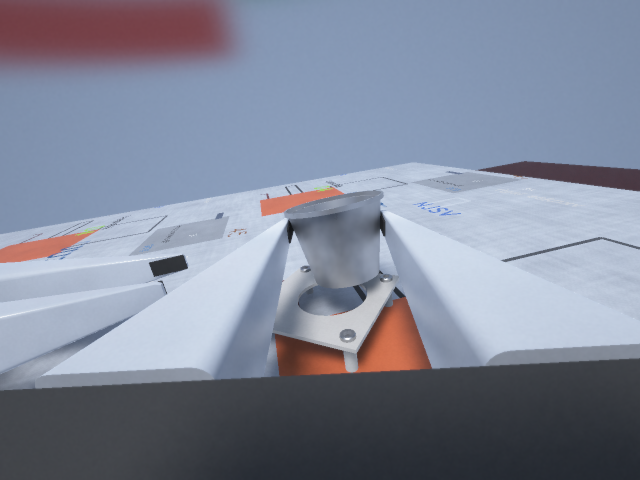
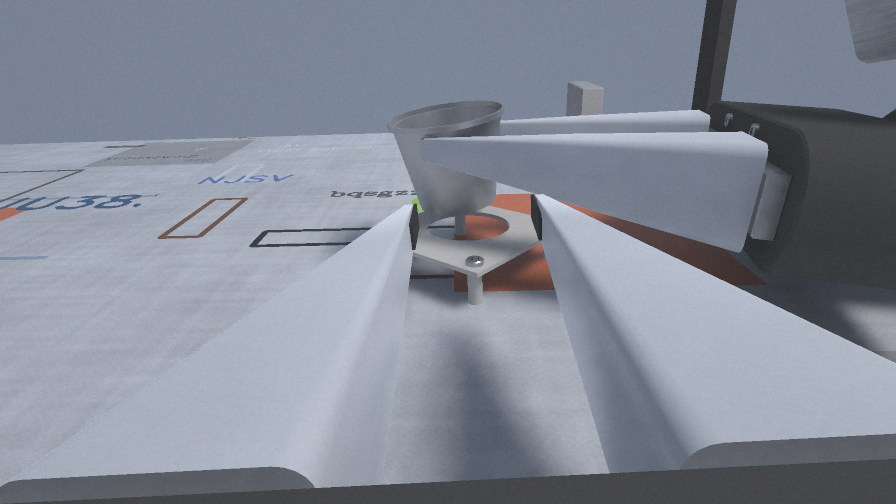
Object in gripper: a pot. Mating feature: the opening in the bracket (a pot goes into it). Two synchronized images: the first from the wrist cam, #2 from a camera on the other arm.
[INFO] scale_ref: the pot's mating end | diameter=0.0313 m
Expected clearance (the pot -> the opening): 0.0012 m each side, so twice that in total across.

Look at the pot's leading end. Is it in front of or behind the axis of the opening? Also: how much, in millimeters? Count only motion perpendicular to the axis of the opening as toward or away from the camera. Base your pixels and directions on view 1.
behind, 5.5 mm
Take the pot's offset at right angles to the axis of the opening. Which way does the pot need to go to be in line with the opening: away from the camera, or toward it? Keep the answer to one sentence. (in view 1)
It needs to go toward the camera.
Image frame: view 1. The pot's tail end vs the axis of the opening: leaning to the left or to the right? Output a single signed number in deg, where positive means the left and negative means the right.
4
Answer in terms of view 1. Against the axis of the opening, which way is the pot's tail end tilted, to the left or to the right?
left
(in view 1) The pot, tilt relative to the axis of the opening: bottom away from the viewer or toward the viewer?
toward
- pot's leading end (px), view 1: (347, 274)
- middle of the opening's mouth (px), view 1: (331, 295)
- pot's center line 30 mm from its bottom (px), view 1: (335, 214)
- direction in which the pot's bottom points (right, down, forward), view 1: [0.21, 0.95, 0.24]
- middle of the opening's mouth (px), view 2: (467, 225)
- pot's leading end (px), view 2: (458, 201)
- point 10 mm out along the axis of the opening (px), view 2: (467, 201)
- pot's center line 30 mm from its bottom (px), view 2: (447, 129)
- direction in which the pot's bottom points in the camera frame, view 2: [0.15, 0.89, 0.42]
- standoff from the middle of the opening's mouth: 7.3 mm
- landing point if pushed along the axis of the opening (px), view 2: (458, 217)
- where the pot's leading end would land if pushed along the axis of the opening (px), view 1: (348, 287)
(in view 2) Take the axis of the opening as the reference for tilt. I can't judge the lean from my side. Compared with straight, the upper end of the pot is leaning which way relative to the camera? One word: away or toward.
toward
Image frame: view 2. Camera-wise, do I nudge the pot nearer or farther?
nearer
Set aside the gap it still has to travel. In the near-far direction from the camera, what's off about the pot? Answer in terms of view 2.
It's too far from the camera.
